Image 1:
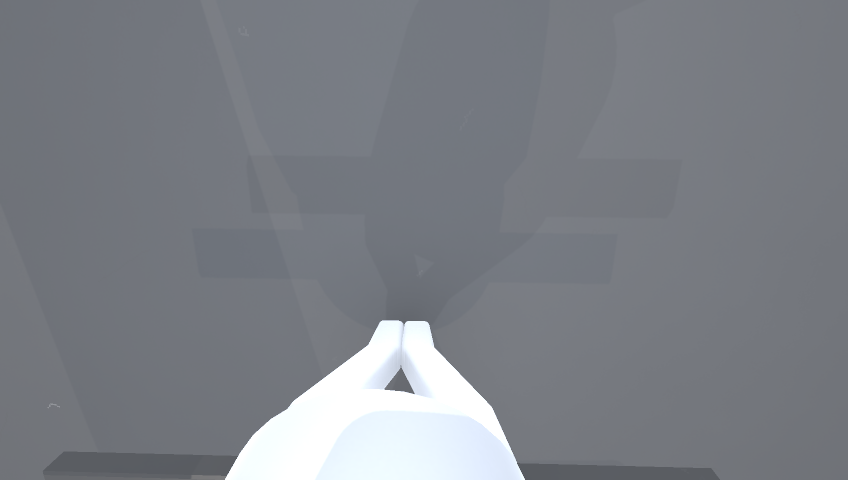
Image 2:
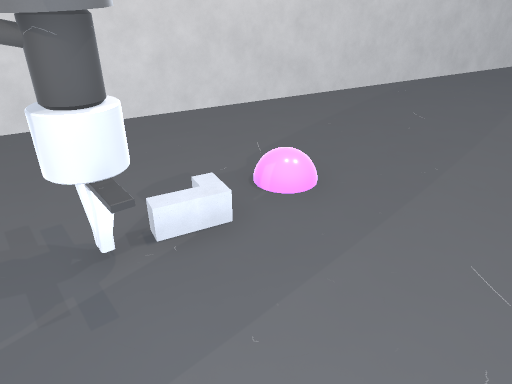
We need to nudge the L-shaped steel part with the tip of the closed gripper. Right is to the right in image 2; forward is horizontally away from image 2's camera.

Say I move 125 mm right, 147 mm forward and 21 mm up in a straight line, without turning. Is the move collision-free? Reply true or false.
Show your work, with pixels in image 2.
Path of the gripper's tip: (105, 246) to (257, 156)
Height above the table: 7 mm to 28 mm
After 36 mm, a finger hits the L-shaped steel part at (151, 207).
Answer: false
